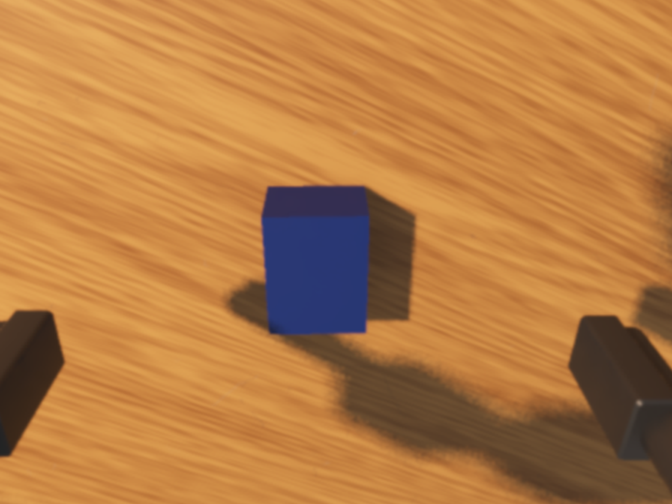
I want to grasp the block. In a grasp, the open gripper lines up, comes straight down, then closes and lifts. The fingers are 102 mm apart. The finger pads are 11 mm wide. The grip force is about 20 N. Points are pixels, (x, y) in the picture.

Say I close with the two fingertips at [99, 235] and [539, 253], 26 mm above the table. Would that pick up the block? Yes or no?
No
